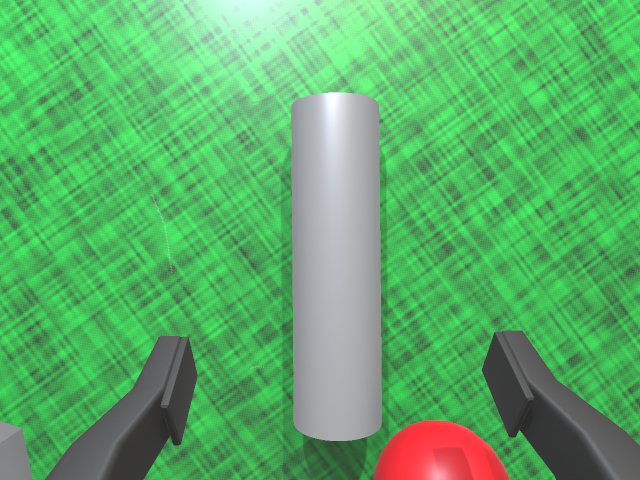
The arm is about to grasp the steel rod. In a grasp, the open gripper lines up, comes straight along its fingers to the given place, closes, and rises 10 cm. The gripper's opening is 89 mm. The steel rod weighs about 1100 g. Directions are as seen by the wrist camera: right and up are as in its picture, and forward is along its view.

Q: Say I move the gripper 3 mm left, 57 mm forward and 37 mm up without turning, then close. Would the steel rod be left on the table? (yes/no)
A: no

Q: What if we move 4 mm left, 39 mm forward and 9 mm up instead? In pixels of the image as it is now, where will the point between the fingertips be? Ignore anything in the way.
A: (325, 304)

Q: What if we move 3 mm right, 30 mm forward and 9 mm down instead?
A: (345, 355)

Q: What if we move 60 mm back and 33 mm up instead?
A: (360, 247)

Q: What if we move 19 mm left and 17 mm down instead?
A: (278, 410)

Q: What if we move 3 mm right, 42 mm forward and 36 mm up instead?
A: (344, 234)

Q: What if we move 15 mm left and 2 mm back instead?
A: (291, 355)

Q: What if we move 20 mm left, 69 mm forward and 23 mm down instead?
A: (290, 363)
